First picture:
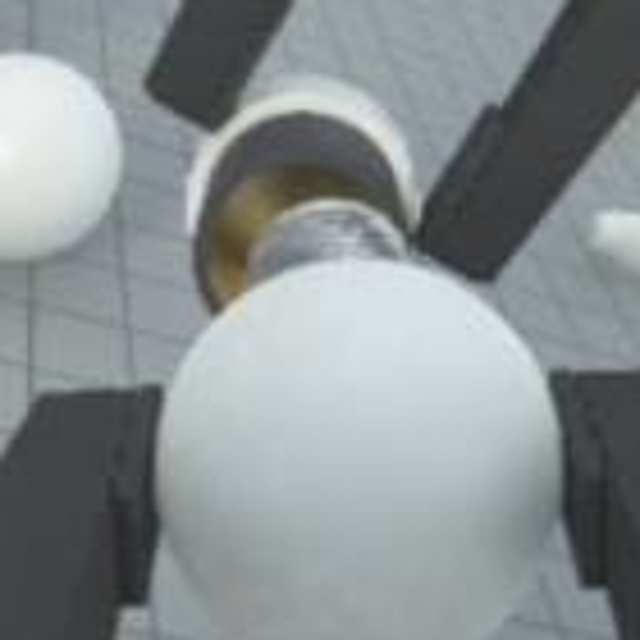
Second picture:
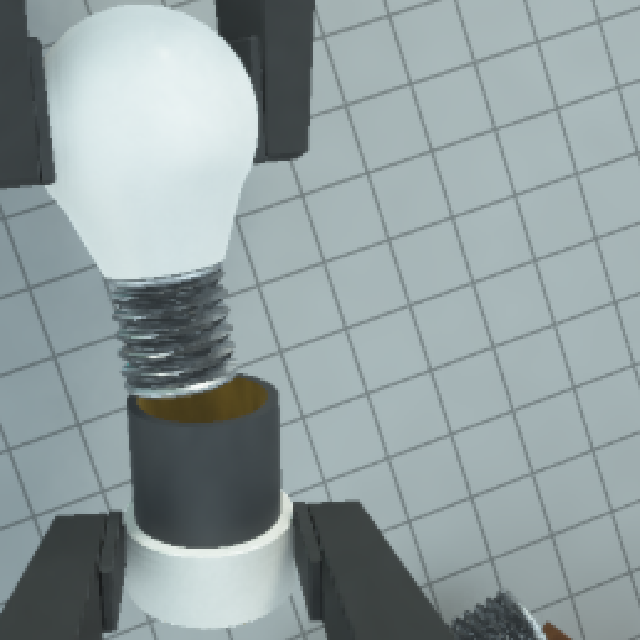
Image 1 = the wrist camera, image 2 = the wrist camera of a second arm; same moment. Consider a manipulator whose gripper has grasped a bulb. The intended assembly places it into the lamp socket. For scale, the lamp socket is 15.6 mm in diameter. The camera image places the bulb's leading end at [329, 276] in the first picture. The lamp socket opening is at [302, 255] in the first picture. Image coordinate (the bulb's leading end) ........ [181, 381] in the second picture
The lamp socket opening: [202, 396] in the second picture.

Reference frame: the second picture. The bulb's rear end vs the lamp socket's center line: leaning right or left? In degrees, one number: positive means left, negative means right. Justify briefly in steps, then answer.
Leading end at [181, 381]
30 mm back along its center line: [142, 124]
If it were straight, that would be at [167, 123]
The difference has a component of 25.5 px left
At about 9.11 px/mm, that's 25.5 / 9.11 = 2.8 mm
Its rear end leans asin(2.8 / 30) = 5° that way, so its leading end points right
Answer: +5
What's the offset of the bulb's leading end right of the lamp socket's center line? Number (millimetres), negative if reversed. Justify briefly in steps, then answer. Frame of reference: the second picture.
Leading end at [181, 381], lamp socket at [202, 396]
Gap along the axis ≈ 2.2 mm
Pushed straight in, it lands at [182, 398]
Its miss has a component of 20.6 px left
Scale that way ≈ 8.41 px/mm
Offset = 20.6 / 8.41 = 2.4 mm
Answer: -2.4
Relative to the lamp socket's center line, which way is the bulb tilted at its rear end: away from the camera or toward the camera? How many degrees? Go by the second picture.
Away, 4°
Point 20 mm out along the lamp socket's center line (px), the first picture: [300, 337]
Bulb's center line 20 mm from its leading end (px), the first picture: [347, 390]
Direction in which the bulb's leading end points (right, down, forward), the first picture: [-0.07, -0.24, 0.97]
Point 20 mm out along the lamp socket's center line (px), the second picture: [195, 232]
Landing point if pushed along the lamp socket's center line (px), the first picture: [328, 268]
